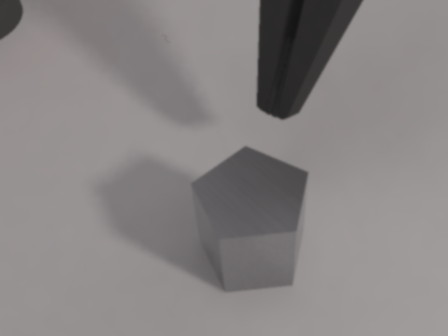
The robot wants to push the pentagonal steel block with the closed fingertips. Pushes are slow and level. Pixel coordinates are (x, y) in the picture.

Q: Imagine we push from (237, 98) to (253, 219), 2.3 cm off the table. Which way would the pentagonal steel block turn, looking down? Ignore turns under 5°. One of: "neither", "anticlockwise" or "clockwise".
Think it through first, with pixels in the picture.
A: In the picture, it goes mostly down.
The center of mass is at (252, 223). Projected to the push's height, it's at (252, 213).
The push's line passes through the center of mass.
Pushing down, through the center of mass, slides it with almost no turn.
Answer: neither
